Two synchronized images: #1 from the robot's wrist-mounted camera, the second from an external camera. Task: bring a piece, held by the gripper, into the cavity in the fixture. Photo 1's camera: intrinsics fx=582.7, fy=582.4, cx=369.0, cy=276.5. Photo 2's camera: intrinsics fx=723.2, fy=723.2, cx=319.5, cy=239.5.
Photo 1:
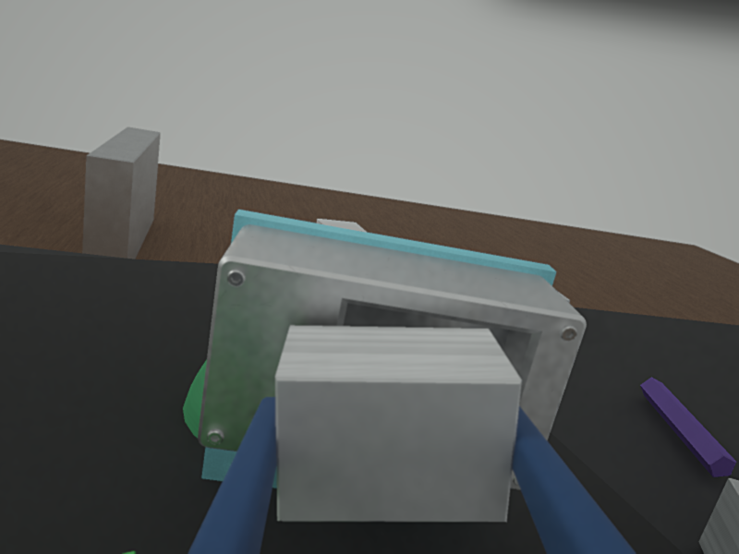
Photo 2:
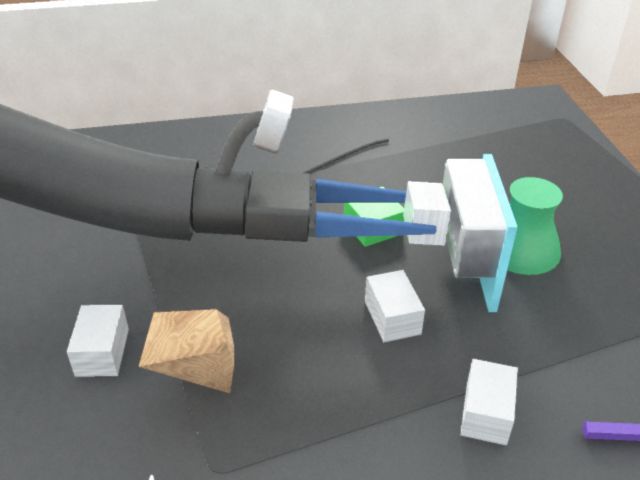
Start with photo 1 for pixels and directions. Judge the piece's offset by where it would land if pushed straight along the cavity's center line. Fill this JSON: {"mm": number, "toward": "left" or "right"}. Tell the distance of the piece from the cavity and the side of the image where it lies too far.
{"mm": 12.0, "toward": "left"}
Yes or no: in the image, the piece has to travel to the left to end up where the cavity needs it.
No
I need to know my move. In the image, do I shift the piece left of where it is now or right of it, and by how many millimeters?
Right of it, 12.0 mm
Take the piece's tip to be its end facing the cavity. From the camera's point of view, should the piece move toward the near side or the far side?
Toward the far side.
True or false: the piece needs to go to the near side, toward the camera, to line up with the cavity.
False
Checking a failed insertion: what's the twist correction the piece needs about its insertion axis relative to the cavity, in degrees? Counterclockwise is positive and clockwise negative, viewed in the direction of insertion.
-9°
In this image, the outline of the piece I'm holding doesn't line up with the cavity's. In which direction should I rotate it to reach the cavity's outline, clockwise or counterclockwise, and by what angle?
Clockwise, 9°.
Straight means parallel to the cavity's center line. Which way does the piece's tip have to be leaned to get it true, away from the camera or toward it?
Toward
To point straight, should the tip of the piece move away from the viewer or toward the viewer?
toward
